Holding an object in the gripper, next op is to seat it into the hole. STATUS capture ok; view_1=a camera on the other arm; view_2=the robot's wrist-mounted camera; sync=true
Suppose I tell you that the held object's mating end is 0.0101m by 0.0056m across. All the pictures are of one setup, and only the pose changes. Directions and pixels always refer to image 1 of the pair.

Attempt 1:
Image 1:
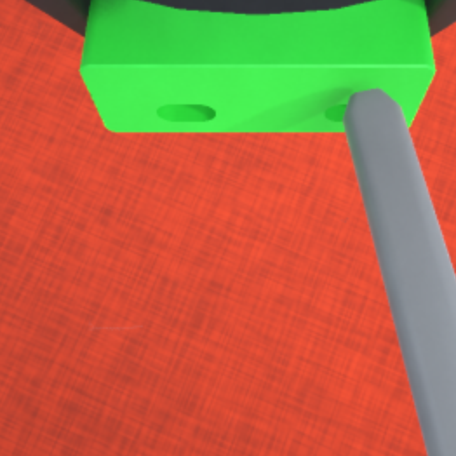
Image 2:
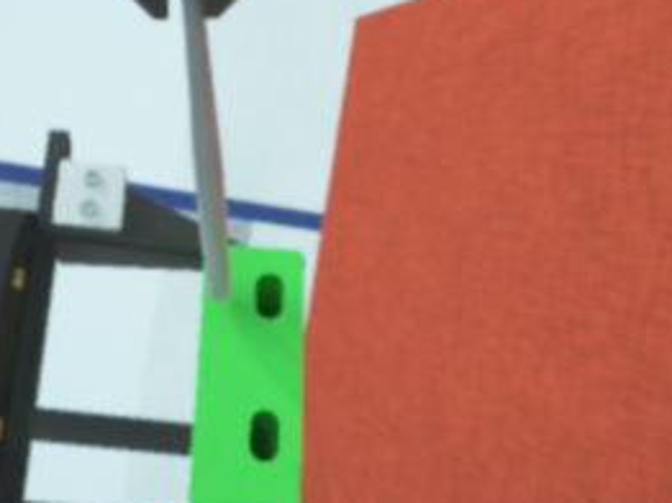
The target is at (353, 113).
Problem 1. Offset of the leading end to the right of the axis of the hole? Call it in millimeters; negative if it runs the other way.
2.5
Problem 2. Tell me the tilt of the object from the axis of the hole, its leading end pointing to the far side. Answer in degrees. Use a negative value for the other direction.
2
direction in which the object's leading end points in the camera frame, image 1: [-0.14, -0.84, 0.53]

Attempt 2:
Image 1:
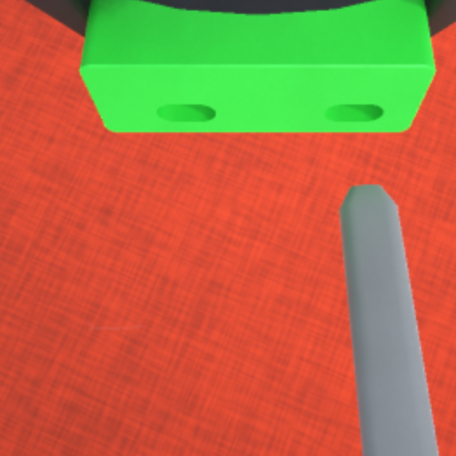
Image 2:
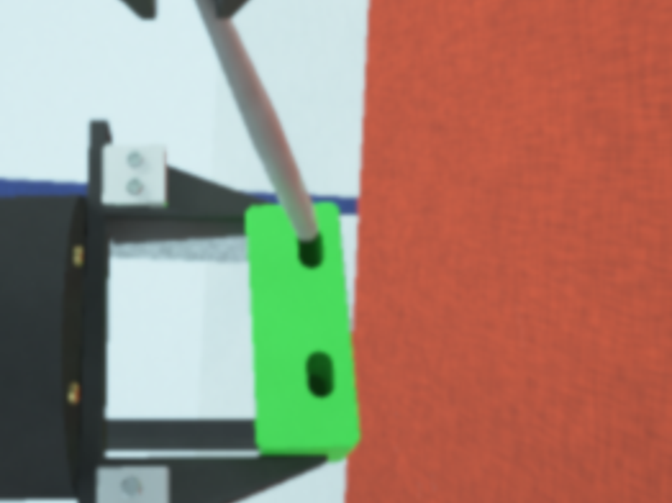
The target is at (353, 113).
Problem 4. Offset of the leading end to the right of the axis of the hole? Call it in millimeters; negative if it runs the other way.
0.9
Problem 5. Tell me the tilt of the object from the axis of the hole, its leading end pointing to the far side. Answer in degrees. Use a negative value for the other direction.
10
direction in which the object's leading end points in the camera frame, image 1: [0.00, -0.78, 0.62]

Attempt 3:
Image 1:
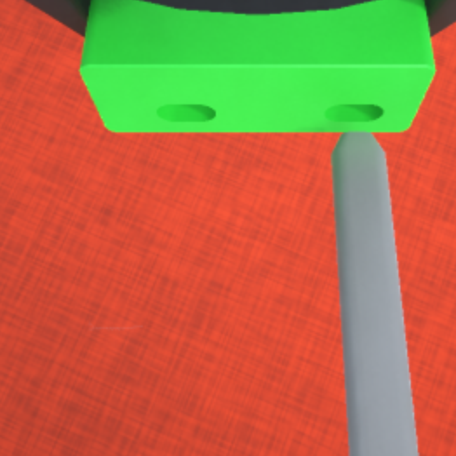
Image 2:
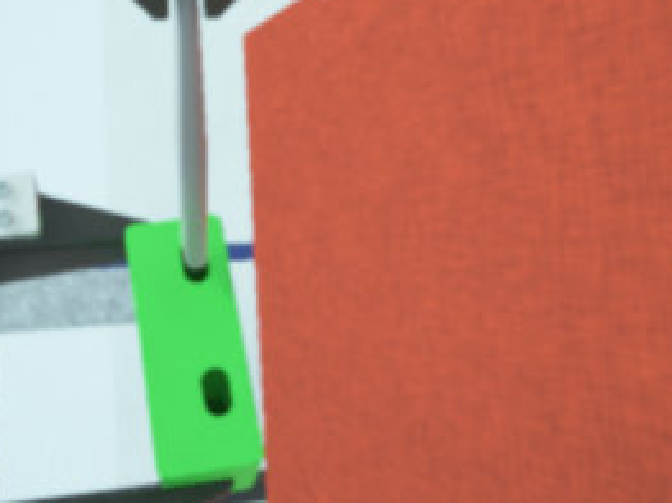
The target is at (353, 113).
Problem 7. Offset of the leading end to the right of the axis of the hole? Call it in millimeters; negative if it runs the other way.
0.1
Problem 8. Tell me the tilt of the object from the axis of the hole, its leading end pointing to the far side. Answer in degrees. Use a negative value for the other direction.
0
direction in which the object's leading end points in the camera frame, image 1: [0.00, -0.88, 0.48]

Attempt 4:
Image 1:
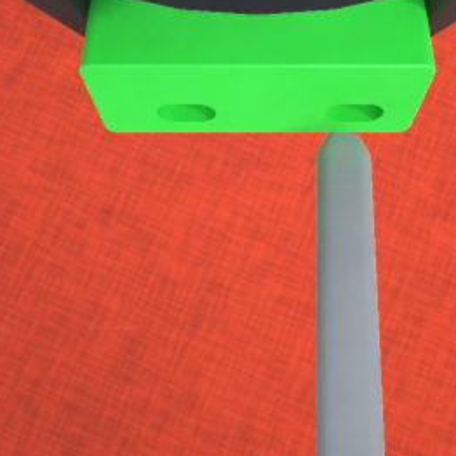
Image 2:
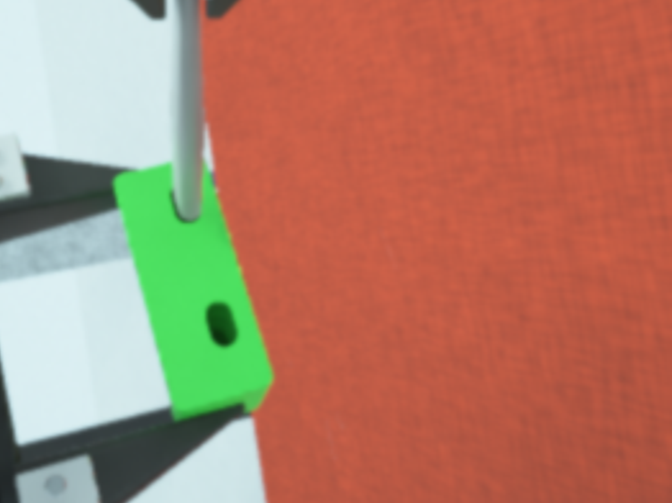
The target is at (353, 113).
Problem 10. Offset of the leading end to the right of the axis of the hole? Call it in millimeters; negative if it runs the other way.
-2.4
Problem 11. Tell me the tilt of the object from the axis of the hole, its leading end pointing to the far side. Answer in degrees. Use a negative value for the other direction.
1
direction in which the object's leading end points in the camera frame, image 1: [0.05, -0.87, 0.48]

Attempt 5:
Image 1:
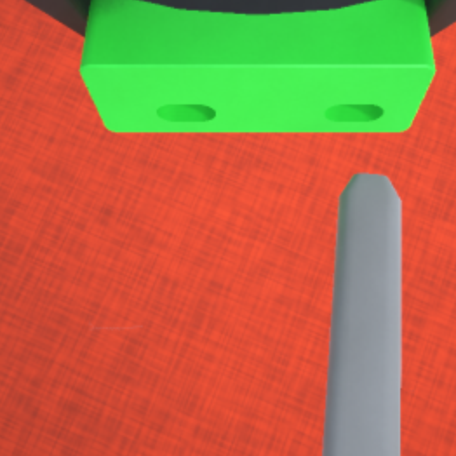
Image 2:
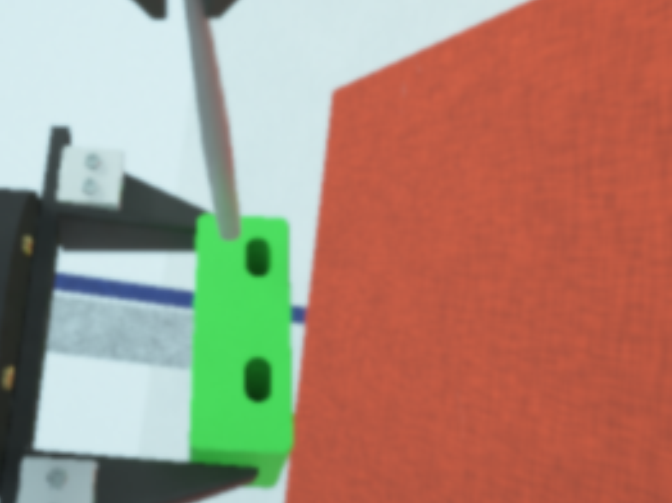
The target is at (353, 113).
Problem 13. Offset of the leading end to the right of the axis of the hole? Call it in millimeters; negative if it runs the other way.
1.9
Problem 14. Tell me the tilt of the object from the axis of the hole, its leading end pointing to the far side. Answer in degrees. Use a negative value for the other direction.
6
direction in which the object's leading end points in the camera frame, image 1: [0.13, -0.83, 0.54]
